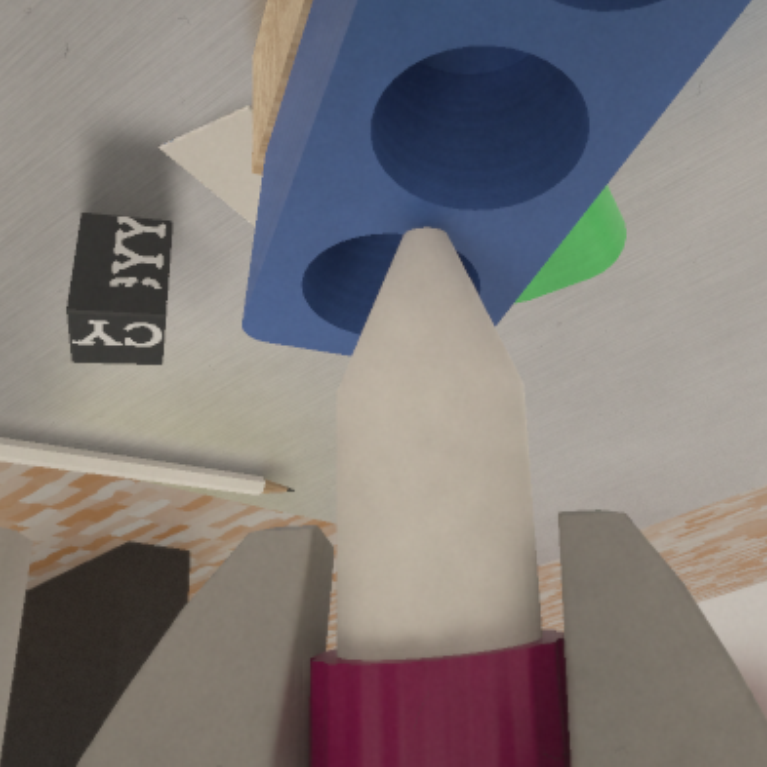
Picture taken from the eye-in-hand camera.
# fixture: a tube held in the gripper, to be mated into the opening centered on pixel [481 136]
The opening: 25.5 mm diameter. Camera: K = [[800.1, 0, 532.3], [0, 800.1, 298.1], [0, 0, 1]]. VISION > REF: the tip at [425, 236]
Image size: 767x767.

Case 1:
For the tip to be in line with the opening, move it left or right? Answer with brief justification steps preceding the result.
Tip at [425, 236], opening at [481, 136]
Gap along the axis ≈ 2.3 mm
Pushed straight in, it lands at [425, 222]
Its miss has a component of 60.4 px left
Scale that way ≈ 8.1 px/mm
Offset = 60.4 / 8.1 = 7.5 mm
Final answer: Right
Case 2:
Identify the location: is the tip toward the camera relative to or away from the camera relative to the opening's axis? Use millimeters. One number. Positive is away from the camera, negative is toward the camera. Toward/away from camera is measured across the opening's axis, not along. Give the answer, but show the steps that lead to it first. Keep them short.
Tip at [425, 236], opening at [481, 136]
Gap along the axis ≈ 2.3 mm
Pushed straight in, it lands at [425, 222]
Its miss has a component of 83.4 px away from the camera
Scale that way ≈ 5.65 px/mm
Offset = 83.4 / 5.65 = 14.8 mm
Final answer: 14.8
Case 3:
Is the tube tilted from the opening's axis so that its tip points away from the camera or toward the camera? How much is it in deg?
Toward, 18°
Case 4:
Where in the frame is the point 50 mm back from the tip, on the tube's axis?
[441, 655]
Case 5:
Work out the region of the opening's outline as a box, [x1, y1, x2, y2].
[370, 45, 588, 210]
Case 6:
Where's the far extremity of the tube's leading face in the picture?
[426, 244]
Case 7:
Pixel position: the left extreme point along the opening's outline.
[371, 140]
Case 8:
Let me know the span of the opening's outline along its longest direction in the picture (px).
219 px
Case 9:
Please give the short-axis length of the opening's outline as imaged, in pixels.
163 px
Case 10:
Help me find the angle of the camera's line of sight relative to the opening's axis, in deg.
43°
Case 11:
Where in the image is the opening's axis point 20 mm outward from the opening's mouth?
[492, 272]
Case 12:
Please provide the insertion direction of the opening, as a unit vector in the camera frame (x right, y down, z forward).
[-0.09, -0.81, 0.58]
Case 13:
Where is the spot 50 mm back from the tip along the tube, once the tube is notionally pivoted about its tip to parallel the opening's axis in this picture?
[434, 646]
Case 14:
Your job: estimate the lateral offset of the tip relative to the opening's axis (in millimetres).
16.5 mm
